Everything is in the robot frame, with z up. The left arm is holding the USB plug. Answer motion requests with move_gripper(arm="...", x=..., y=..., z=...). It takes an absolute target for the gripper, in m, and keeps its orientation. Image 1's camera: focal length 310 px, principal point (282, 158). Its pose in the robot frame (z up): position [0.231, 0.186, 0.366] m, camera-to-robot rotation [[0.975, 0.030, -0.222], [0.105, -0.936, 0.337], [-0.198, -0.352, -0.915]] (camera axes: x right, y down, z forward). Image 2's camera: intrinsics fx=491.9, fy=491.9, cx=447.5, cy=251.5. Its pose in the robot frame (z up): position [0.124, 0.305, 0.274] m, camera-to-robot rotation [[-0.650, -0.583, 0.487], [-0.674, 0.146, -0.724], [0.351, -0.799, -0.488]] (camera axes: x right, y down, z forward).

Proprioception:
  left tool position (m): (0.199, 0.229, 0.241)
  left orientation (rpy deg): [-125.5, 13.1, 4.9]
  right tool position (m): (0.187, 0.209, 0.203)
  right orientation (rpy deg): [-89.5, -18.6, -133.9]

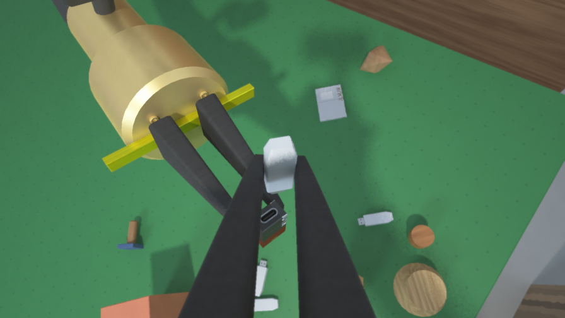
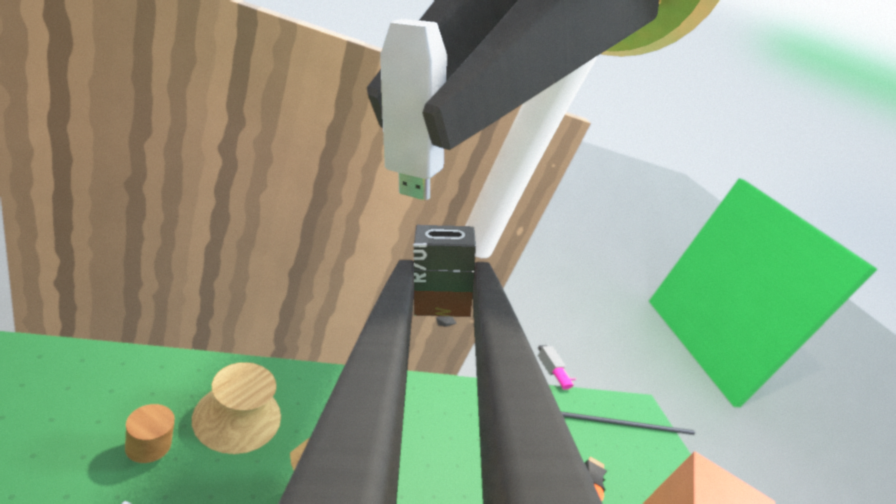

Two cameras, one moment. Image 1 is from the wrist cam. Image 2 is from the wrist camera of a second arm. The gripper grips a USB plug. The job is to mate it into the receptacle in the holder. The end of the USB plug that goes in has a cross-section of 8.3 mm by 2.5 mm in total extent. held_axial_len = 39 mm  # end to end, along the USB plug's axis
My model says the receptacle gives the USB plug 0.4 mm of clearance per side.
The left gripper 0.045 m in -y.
move_gripper(arm="left", x=0.199, y=0.184, z=0.241)

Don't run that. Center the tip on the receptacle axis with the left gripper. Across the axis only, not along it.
move_gripper(arm="left", x=0.196, y=0.221, z=0.244)
